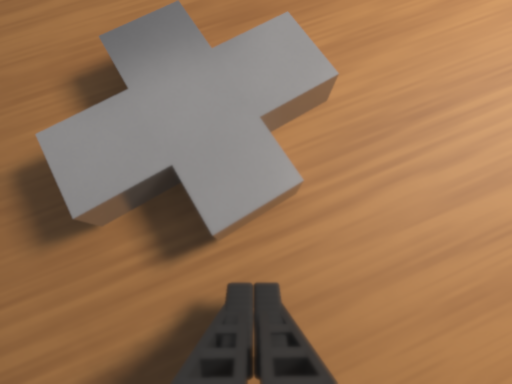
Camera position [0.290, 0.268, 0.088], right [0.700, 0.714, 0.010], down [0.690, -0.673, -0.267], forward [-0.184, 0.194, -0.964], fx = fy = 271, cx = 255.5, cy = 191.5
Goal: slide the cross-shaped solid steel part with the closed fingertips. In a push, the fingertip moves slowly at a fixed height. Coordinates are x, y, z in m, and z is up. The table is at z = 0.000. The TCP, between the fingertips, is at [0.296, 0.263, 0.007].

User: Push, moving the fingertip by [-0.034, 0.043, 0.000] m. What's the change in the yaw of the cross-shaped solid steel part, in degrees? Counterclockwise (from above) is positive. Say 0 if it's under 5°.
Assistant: 29
